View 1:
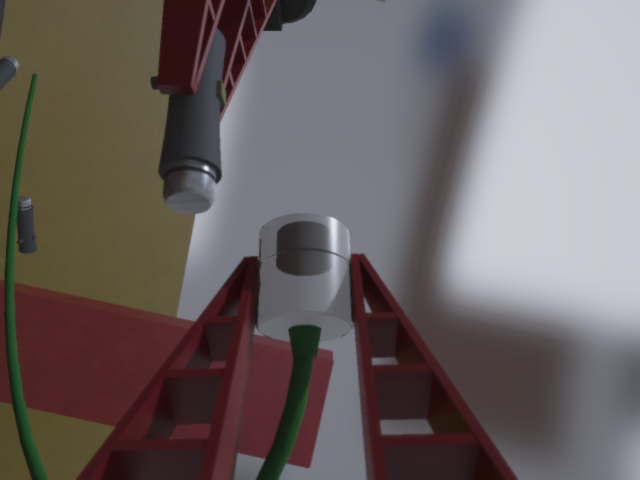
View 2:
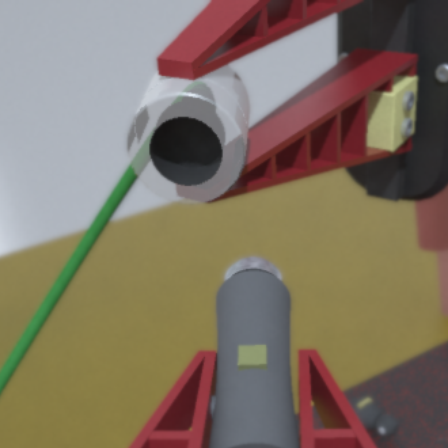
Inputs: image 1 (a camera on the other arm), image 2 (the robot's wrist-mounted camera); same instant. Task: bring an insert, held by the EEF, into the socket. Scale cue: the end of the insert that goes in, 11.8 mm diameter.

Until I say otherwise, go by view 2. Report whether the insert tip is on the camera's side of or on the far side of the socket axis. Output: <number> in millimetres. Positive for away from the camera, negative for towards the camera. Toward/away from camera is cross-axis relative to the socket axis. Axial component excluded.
22.9
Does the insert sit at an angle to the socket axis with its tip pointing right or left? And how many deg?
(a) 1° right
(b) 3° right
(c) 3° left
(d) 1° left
c
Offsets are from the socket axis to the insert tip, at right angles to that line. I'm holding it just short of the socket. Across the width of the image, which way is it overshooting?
To the right.
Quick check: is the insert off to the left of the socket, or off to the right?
It's off to the right.
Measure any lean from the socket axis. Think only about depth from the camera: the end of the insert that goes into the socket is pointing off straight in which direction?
Toward the camera
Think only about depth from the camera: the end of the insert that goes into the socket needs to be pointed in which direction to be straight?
Away from the camera
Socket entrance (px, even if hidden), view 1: [304, 234]
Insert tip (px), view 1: [188, 203]
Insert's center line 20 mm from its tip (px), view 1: [192, 132]
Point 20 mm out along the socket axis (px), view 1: [304, 167]
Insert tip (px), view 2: [253, 277]
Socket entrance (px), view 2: [185, 152]
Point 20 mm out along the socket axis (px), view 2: [171, 202]
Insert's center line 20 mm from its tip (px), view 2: [253, 342]
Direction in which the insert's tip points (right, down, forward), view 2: [-0.03, -0.63, 0.77]
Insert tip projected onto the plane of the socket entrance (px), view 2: [253, 269]
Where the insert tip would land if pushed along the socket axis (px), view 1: [187, 215]
